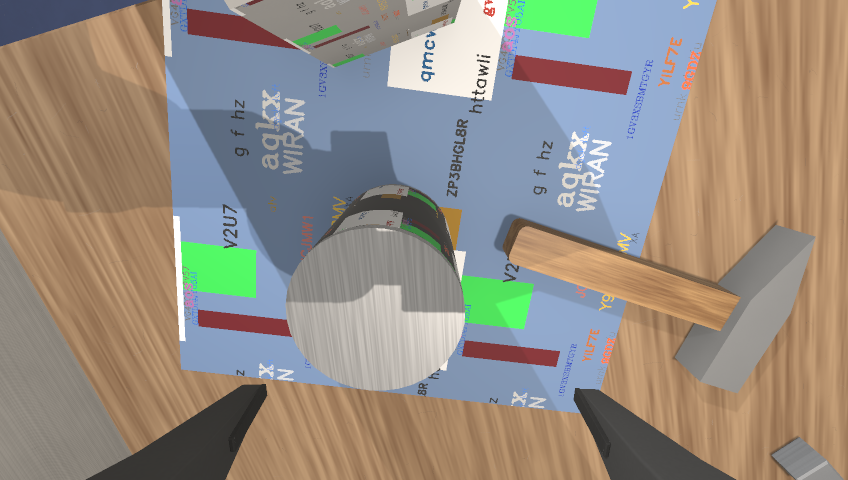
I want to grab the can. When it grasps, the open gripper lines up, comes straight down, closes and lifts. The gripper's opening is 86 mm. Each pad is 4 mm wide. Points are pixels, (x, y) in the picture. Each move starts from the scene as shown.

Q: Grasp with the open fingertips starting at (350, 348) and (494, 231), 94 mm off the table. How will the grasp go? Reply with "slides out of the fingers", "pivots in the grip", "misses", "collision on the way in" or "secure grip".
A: collision on the way in

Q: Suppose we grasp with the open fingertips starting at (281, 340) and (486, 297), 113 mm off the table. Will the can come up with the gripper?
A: No

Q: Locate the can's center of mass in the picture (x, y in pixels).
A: (387, 267)

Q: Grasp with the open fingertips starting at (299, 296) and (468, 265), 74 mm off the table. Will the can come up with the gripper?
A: Yes

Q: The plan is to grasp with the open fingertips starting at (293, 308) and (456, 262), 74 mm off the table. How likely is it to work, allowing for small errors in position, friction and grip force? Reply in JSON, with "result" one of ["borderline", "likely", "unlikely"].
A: {"result": "borderline"}

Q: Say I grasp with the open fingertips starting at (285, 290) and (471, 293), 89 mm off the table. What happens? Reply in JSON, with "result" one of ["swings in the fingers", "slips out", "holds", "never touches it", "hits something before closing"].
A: {"result": "holds"}

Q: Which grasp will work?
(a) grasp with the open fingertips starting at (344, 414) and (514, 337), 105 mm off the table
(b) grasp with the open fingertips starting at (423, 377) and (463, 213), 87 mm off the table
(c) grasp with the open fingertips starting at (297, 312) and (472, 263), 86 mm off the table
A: (c)

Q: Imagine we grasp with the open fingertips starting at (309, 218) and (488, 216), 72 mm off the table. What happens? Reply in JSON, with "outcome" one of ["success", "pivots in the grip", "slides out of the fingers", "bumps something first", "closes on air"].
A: {"outcome": "slides out of the fingers"}

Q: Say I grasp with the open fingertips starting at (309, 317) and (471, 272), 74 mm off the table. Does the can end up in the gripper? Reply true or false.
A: true

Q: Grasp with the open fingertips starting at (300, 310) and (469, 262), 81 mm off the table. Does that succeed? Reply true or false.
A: true

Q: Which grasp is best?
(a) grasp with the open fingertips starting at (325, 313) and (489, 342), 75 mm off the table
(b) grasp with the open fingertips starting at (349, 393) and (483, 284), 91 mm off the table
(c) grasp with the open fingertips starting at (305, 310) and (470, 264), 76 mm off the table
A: (c)
